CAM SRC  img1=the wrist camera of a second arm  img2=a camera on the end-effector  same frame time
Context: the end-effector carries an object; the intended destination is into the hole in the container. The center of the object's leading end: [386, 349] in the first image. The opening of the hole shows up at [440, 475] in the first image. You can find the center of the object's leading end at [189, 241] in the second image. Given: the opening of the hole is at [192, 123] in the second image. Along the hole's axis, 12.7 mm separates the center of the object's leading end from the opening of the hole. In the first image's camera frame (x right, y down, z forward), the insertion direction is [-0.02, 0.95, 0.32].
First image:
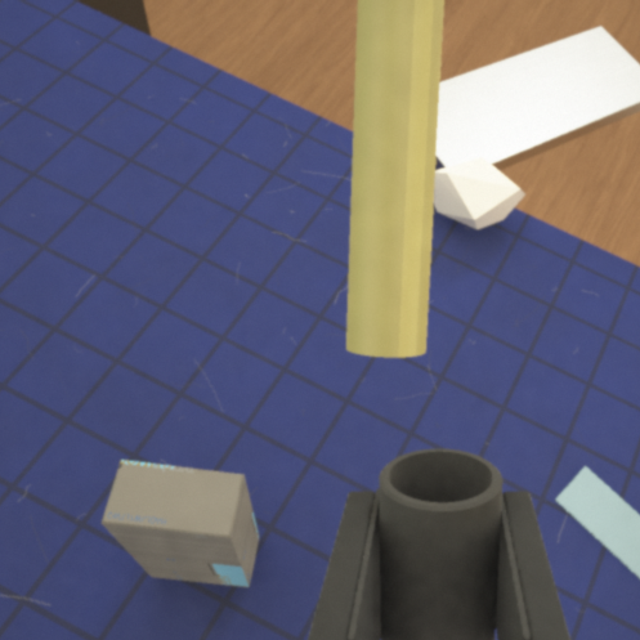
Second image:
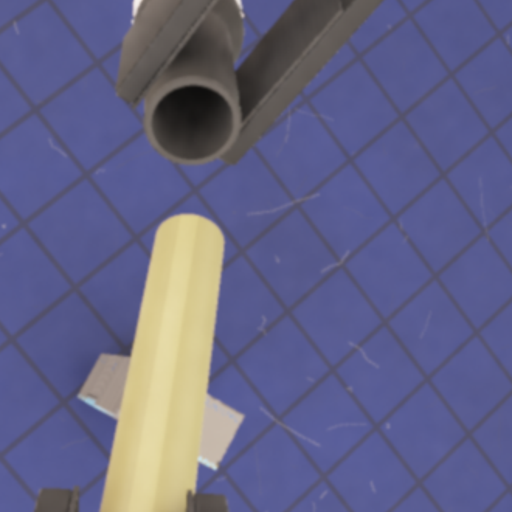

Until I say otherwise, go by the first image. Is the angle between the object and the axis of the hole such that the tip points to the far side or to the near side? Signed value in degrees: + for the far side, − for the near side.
-9

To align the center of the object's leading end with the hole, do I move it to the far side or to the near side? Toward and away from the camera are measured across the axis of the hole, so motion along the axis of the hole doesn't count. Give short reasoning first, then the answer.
The first image: tip at [386, 349], hole at [440, 475]
The second image: tip at [189, 241], hole at [192, 123]
Let g be the gap along the axis, d the offset away from the first image's camera, and s the offset to the right in the first image
s ≈ -7.3 mm
In the first image it looks 16.8 mm out along the axis: 0.88 g + 0.48 d + 0.02 s = 16.8
In the second image it looks -1.4 mm across the axis (right is positive): -0.59 d - 0.81 s = -1.4
Solving: g = 12.5 mm, d = 12.4 mm
So: near side

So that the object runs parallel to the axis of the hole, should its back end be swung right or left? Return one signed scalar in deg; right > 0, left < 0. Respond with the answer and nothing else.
-3

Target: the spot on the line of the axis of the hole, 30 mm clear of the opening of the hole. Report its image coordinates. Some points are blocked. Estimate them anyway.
[445, 241]

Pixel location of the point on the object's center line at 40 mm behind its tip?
[399, 41]

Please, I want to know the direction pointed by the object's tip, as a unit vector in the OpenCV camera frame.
[-0.05, 0.98, 0.17]

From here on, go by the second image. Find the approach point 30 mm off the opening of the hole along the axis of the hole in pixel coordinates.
[197, 227]

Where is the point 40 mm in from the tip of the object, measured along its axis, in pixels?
[156, 444]

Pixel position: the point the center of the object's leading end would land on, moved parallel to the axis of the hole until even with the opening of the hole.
[188, 199]

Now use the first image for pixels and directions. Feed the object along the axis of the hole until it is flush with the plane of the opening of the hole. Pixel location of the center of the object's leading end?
[386, 433]

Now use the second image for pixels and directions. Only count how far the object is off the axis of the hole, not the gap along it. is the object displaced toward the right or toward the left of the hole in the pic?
toward the left

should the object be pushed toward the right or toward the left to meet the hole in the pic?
toward the right

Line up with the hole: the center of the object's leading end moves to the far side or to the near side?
near side

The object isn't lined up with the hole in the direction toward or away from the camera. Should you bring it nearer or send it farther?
Nearer
